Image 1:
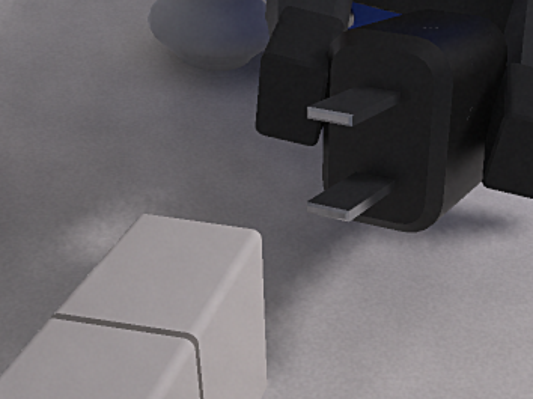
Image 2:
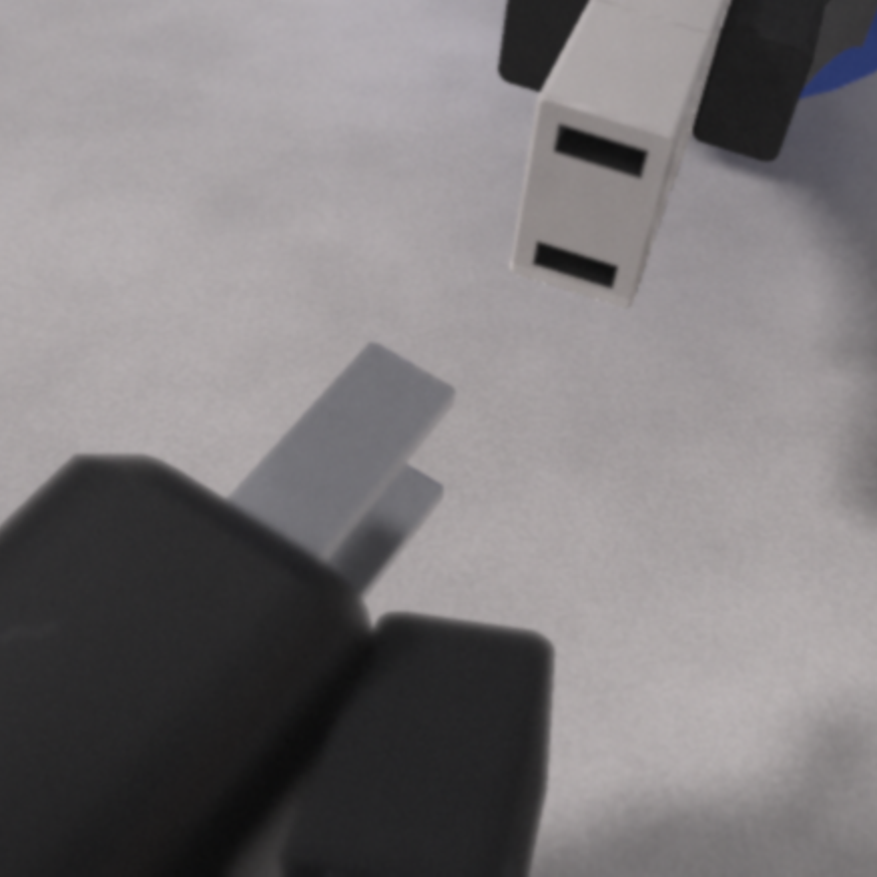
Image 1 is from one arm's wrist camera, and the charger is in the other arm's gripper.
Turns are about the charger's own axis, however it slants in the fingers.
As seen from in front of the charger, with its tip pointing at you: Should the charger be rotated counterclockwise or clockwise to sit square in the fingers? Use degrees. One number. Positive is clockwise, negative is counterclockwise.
10

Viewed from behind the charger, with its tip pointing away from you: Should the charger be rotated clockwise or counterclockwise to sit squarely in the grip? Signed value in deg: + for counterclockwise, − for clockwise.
10
